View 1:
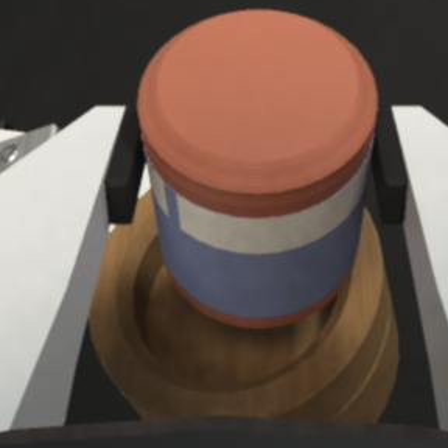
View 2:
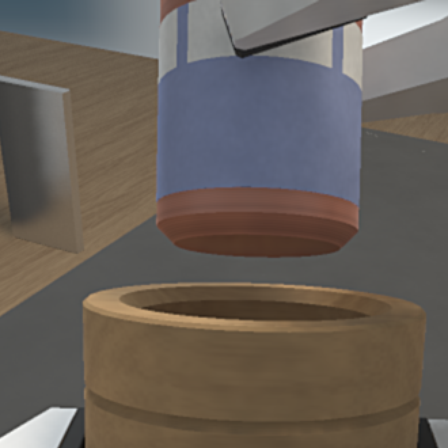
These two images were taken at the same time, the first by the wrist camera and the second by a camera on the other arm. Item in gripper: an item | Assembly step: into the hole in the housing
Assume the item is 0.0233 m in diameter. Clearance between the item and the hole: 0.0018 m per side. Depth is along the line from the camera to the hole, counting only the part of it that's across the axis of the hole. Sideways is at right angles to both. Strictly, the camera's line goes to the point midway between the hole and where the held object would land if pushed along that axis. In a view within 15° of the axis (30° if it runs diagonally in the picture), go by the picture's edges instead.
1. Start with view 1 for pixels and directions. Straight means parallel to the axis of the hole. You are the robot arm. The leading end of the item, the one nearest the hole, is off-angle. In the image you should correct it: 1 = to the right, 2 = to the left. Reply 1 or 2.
1
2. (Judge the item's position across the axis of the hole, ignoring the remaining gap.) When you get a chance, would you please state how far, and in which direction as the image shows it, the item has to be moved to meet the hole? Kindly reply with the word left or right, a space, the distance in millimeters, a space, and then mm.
left 4.5 mm
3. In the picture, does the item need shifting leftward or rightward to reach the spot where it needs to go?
It needs shifting leftward.
